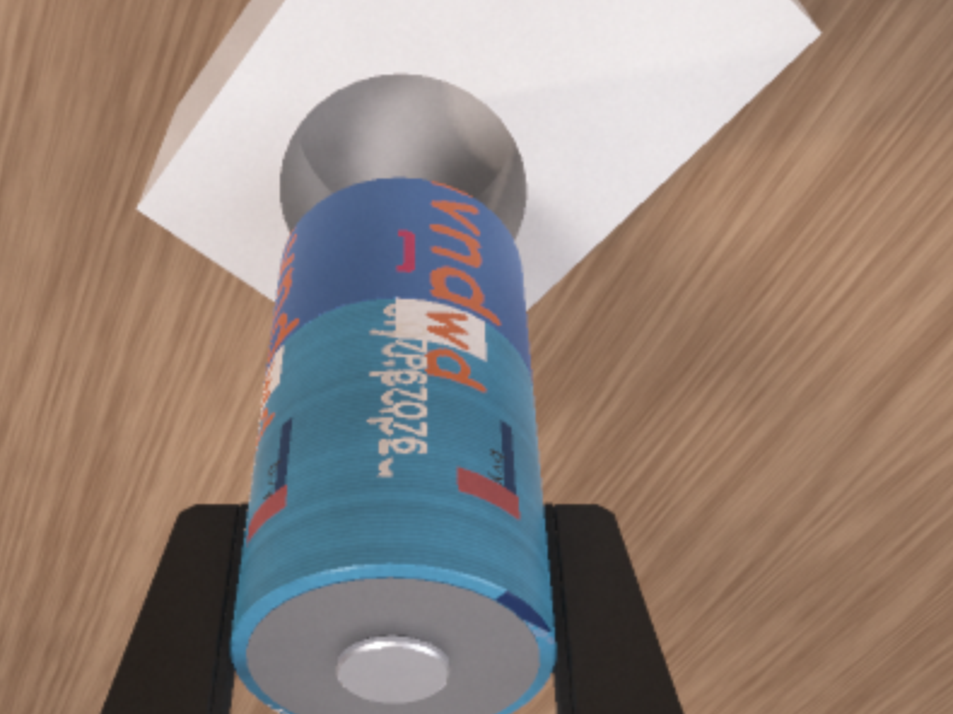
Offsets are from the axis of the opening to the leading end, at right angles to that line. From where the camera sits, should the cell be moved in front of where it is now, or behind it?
in front
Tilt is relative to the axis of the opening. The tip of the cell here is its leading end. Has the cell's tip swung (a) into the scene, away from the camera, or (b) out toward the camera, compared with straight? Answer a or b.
b
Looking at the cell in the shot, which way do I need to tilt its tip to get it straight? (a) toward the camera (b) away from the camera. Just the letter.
b
